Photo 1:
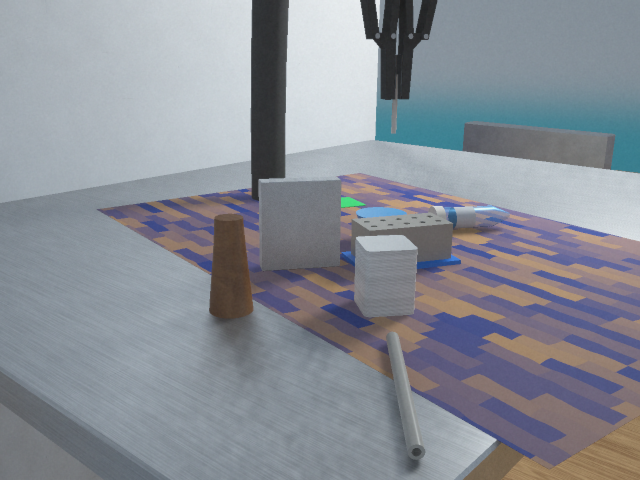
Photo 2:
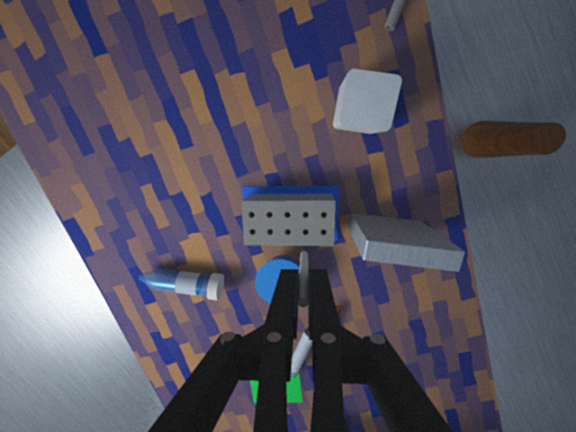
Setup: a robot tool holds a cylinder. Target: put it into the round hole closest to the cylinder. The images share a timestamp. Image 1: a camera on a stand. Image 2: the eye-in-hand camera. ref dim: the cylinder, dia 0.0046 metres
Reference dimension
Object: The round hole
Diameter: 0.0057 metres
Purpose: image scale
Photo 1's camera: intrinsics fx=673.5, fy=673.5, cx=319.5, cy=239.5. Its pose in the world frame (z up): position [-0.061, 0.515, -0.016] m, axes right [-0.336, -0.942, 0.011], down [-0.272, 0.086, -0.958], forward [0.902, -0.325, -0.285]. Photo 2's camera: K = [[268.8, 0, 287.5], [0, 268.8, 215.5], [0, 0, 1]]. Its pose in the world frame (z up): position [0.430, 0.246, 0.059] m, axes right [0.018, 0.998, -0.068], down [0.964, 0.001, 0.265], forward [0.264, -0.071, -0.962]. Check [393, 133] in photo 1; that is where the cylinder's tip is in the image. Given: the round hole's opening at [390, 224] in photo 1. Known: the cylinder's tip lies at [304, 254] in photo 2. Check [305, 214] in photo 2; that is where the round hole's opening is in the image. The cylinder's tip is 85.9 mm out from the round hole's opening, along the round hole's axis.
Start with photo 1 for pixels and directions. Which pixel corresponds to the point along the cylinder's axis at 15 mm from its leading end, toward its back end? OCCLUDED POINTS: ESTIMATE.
[394, 116]
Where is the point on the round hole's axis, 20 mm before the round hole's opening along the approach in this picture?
[391, 204]
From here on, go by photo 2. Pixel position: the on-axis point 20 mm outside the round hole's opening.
[305, 220]
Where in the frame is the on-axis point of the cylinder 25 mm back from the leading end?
[303, 273]
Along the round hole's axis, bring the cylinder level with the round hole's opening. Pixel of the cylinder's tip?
[305, 217]
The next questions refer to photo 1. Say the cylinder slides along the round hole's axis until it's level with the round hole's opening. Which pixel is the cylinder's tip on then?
[389, 224]
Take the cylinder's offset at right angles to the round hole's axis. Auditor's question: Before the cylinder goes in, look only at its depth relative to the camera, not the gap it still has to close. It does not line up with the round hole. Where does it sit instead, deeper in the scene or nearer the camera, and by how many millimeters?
Deeper in the scene, 2.5 mm
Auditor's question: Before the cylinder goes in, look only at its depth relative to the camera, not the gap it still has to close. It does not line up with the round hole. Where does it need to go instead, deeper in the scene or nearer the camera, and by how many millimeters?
Nearer the camera, 2.5 mm
